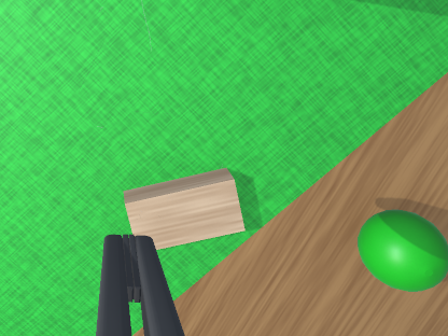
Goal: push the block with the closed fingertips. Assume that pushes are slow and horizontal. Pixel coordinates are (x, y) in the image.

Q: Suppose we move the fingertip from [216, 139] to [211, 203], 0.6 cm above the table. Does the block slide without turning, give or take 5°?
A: No.
